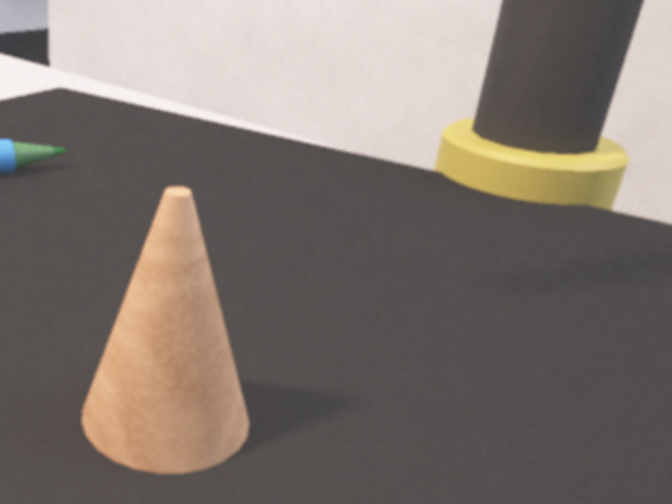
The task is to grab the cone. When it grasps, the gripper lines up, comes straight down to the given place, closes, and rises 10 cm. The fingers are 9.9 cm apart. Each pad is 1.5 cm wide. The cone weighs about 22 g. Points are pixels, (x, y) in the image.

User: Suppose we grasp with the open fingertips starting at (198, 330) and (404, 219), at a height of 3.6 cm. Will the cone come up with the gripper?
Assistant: No
